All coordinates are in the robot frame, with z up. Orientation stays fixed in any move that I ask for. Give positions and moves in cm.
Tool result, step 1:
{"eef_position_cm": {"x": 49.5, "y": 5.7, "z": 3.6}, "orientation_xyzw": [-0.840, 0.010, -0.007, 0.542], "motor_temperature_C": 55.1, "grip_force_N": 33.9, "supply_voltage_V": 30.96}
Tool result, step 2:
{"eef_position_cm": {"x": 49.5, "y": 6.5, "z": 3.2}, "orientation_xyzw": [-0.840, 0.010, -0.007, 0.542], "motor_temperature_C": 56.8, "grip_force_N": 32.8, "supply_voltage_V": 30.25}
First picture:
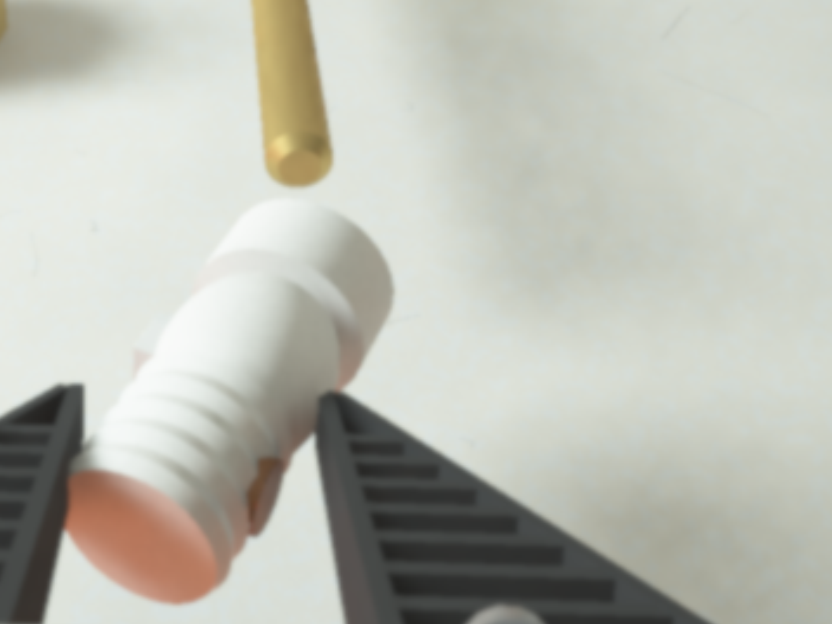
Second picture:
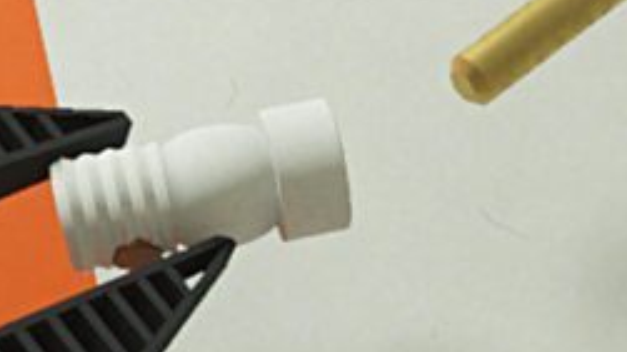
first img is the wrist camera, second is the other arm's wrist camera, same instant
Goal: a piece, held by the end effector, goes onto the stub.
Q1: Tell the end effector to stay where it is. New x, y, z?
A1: {"x": 49.5, "y": 6.5, "z": 3.2}
